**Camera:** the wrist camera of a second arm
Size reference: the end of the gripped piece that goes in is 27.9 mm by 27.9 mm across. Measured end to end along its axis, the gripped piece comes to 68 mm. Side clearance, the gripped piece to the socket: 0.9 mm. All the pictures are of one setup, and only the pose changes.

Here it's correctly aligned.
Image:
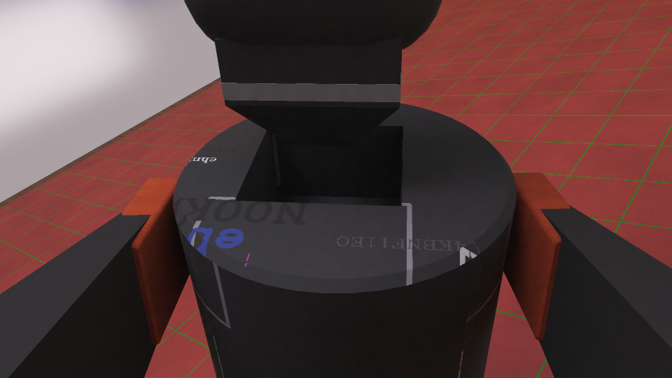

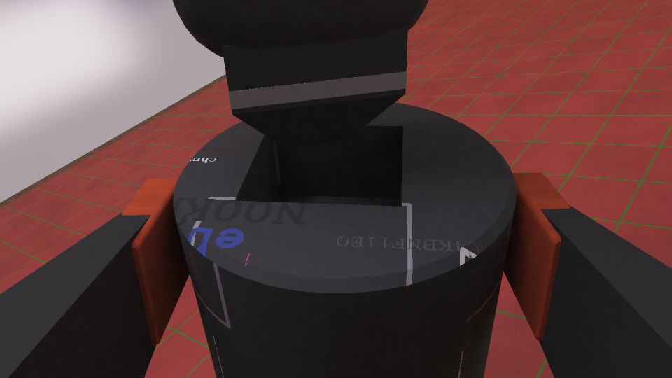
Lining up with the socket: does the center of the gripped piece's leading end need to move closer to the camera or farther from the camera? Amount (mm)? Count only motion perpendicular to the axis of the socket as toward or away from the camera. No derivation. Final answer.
Closer, 0.6 mm
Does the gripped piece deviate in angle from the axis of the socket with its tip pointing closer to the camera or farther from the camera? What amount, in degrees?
0 deg
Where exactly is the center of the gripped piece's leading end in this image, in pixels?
(311, 129)
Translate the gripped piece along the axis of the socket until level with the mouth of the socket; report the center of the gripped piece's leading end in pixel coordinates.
(313, 159)

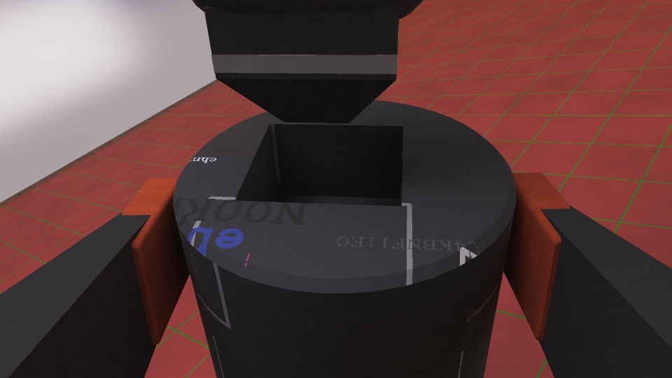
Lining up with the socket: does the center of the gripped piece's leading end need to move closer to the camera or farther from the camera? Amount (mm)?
Farther, 0.3 mm
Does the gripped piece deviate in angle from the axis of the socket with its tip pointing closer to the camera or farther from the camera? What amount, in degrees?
0 deg
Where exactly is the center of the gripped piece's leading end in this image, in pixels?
(320, 108)
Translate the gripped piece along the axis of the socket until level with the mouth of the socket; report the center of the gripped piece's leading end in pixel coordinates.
(323, 160)

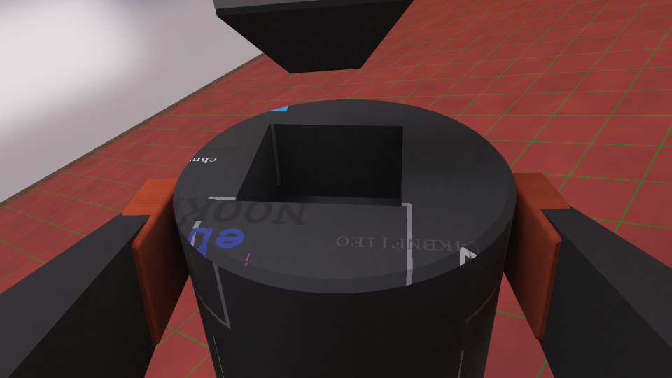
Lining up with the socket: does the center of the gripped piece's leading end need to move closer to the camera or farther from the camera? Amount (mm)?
Farther, 2.1 mm
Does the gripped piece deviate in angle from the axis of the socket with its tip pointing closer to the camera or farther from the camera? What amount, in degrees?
Closer, 5 deg
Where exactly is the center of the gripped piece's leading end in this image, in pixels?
(326, 61)
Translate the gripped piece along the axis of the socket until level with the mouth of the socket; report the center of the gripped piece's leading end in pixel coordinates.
(331, 164)

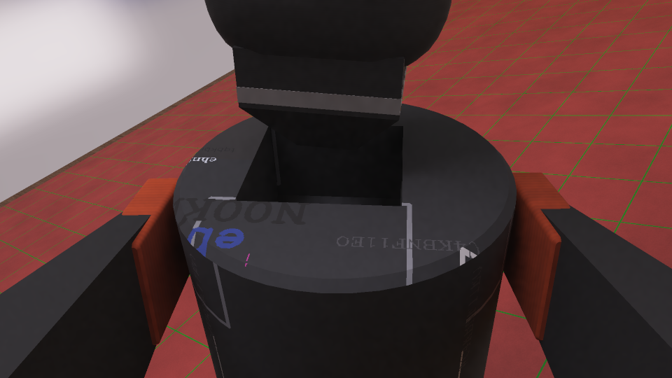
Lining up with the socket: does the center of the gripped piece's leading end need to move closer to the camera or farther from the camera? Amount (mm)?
Closer, 5.9 mm
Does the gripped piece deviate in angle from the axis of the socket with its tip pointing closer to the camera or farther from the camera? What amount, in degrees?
Farther, 1 deg
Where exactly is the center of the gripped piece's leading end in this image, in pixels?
(331, 133)
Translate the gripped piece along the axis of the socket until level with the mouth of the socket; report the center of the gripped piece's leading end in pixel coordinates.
(331, 144)

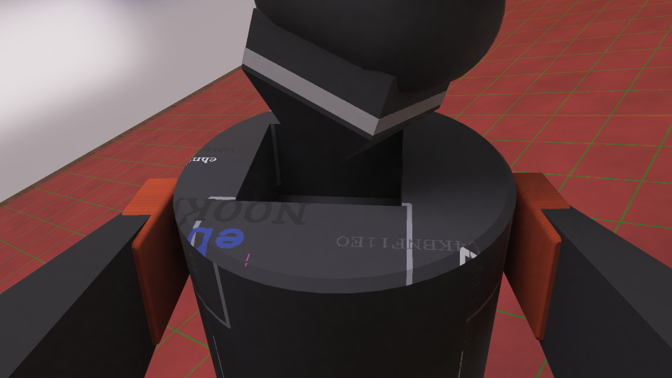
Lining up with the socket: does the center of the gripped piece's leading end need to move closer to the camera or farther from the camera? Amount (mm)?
Closer, 1.9 mm
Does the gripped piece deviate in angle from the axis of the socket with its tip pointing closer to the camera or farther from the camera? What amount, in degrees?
Closer, 2 deg
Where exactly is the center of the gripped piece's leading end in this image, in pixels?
(329, 142)
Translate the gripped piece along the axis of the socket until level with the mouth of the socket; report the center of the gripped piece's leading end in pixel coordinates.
(330, 154)
